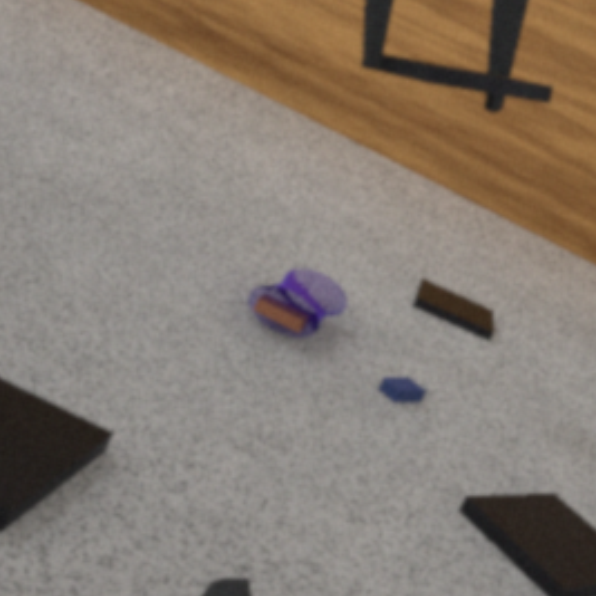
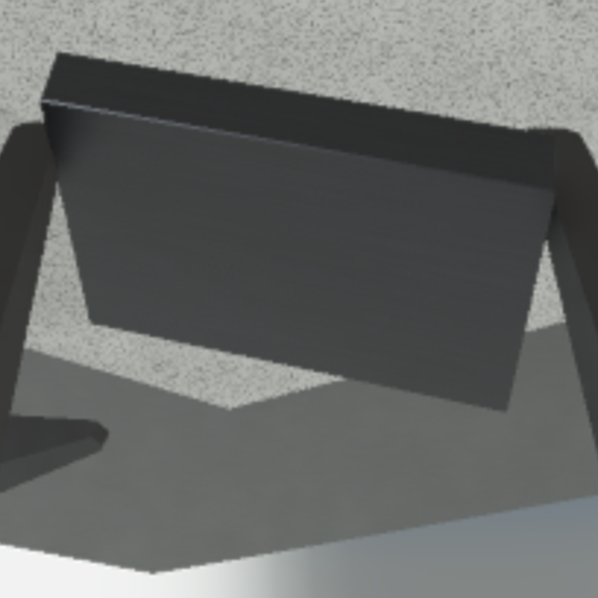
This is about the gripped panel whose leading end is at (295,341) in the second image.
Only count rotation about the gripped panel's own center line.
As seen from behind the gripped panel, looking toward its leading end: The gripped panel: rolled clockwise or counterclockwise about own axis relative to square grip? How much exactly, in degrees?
clockwise, 10 degrees
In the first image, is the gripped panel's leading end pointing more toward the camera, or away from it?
toward
